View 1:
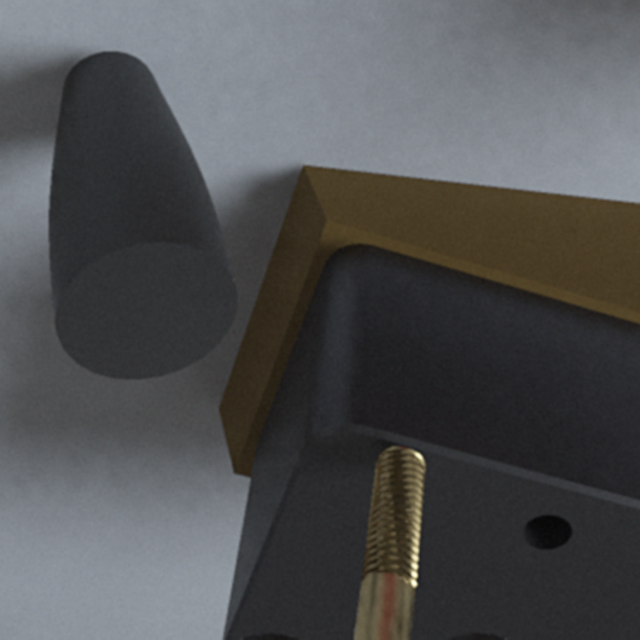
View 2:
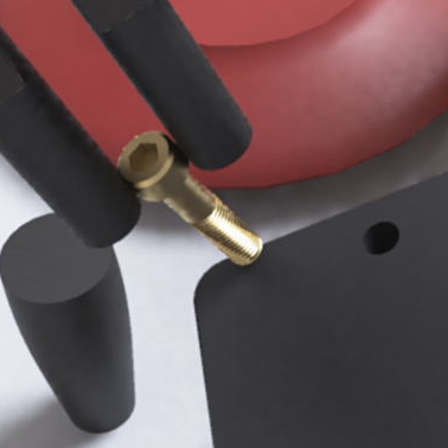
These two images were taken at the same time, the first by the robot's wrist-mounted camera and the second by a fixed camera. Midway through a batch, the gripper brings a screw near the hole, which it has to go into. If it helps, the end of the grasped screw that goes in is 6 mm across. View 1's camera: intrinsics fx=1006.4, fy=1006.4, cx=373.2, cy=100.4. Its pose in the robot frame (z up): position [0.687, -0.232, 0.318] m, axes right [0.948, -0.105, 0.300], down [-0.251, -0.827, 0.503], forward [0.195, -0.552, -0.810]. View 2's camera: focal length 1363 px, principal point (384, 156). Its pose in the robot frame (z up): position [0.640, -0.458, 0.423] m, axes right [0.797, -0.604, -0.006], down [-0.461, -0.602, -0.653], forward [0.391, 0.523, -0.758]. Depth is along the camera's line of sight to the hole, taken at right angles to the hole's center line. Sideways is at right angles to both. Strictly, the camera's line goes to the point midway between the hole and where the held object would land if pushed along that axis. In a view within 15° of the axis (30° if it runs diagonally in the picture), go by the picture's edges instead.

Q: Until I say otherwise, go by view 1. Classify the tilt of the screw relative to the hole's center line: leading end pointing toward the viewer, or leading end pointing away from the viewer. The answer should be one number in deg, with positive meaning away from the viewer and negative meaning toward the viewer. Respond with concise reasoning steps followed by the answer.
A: Leading end at (401, 462)
20 mm back along its center line: (384, 618)
If it were straight, that would be at (401, 608)
The difference has a component of 11.1 px away from the viewer
At about 6.67 px/mm, that's 11.1 / 6.67 = 1.7 mm
Its rear end leans asin(1.7 / 20) = 5° that way, so its leading end points toward the viewer
Answer: -5
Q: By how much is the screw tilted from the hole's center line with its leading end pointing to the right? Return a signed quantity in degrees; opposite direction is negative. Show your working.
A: Leading end at (401, 462)
20 mm back along its center line: (384, 618)
If it were straight, that would be at (401, 608)
The difference has a component of 18.2 px to the left
At about 9.63 px/mm, that's 18.2 / 9.63 = 1.9 mm
Its rear end leans asin(1.9 / 20) = 5° that way, so its leading end points to the right
Answer: 5
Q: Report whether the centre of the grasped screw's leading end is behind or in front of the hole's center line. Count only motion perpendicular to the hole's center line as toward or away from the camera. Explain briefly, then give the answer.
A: View 1: leading end at (401, 462), hole at (547, 532)
View 2: leading end at (246, 249), hole at (381, 238)
Let g be the gap along the axis, d the offset away from view 1's camera, and s the offset to the right in view 1
s ≈ -17.3 mm
In view 1 it looks -9.5 mm out along the axis: 0.75 g + 0.65 d + 0.05 s = -9.5
In view 2 it looks 10.7 mm out along the axis: 0.62 g - 0.78 d + 0.13 s = 10.7
Solving: g = 1.7 mm, d = -15.2 mm
Answer: in front
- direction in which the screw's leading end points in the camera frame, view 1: [0.11, -0.51, 0.85]
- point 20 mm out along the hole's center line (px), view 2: (335, 168)
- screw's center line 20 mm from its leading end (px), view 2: (188, 197)
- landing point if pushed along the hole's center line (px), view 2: (250, 254)
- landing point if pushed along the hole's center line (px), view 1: (401, 451)
